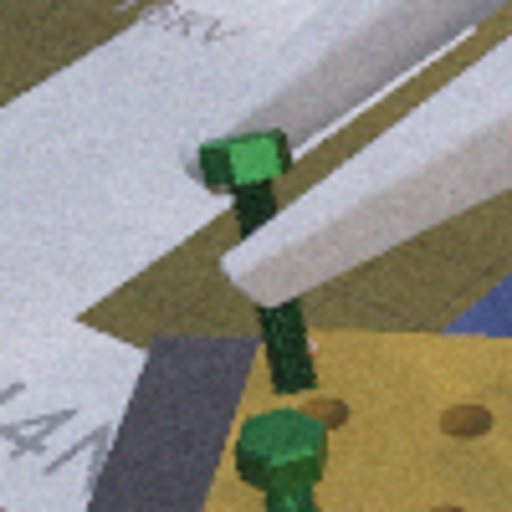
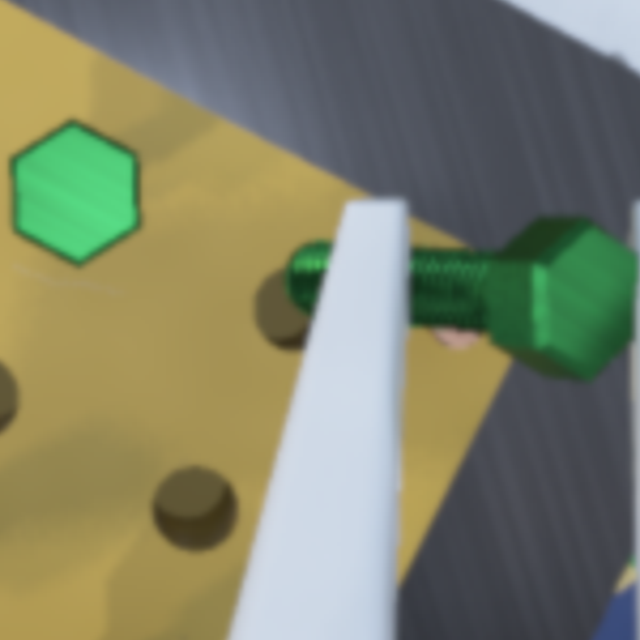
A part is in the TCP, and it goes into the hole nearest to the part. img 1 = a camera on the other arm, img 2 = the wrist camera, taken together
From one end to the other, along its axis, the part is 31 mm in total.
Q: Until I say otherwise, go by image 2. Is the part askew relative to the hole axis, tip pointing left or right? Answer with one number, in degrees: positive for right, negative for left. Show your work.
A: Tip at (314, 278)
30 mm back along its center line: (584, 299)
If it were straight, that would be at (364, 292)
The difference has a component of 231.4 px right
At about 15.77 px/mm, that's 231.4 / 15.77 = 14.7 mm
Its back end leans asin(14.7 / 30) = 29° that way, so its tip points left
So: -29

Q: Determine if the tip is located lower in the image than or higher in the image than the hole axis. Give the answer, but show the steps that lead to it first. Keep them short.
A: Tip at (314, 278), hole at (296, 309)
Gap along the axis ≈ 3.9 mm
Pushed straight in, it lands at (308, 276)
Its miss has a component of 32.5 px up in the image
Scale that way ≈ 12.79 px/mm
Offset = 32.5 / 12.79 = 2.5 mm
So: higher
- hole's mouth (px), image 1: (322, 414)
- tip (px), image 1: (296, 390)
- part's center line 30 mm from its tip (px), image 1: (242, 143)
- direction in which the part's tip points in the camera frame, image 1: [0.16, 0.95, 0.25]
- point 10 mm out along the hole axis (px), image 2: (309, 315)
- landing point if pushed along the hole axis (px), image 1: (300, 415)
